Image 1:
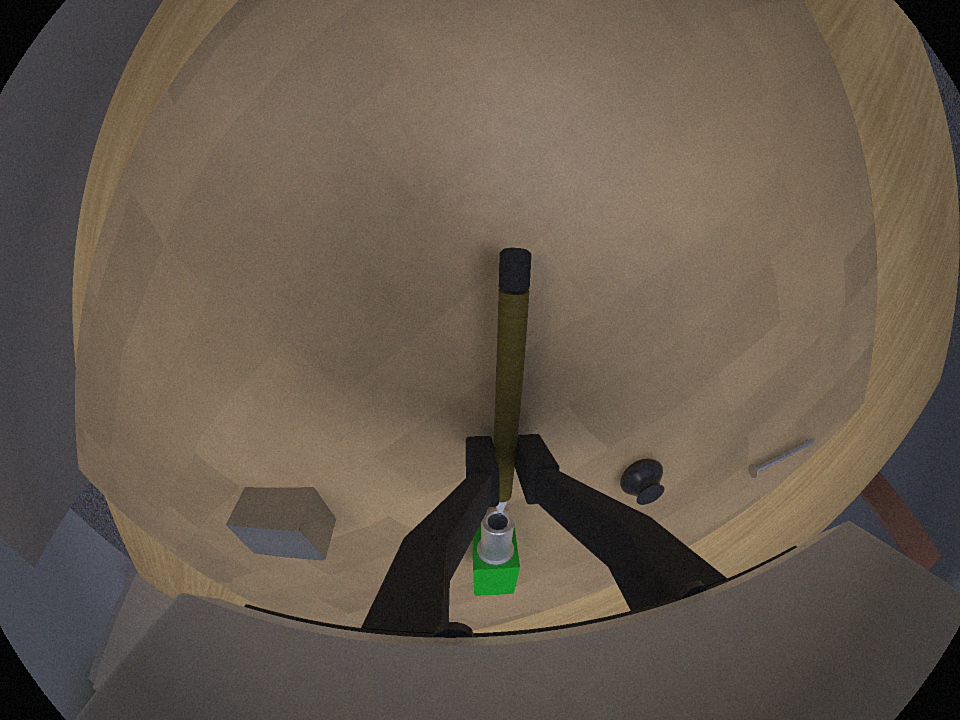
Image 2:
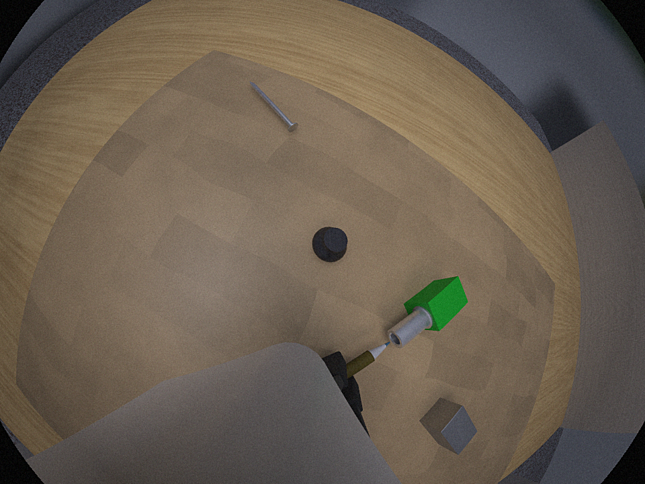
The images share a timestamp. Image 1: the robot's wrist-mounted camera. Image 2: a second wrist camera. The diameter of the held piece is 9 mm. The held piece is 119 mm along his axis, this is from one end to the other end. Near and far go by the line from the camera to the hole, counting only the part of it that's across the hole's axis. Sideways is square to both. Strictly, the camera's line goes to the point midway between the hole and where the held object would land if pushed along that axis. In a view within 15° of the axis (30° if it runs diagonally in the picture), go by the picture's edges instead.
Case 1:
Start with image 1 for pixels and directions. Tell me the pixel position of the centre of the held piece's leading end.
(499, 515)

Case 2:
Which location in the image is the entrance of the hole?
(497, 520)

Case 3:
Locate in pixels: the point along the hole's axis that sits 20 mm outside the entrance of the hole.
(499, 495)

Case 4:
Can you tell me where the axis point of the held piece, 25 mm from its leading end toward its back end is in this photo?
(502, 482)

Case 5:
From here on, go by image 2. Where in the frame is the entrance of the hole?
(394, 339)

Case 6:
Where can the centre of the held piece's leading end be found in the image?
(389, 342)

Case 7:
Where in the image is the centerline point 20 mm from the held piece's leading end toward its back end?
(366, 358)

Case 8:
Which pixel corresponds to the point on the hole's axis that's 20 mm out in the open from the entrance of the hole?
(371, 355)

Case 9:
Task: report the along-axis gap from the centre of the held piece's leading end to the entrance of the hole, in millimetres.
4.1

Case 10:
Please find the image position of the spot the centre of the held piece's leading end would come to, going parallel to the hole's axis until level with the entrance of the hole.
(394, 338)

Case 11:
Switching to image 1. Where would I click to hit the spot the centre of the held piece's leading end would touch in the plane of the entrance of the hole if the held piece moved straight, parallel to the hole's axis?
(499, 520)
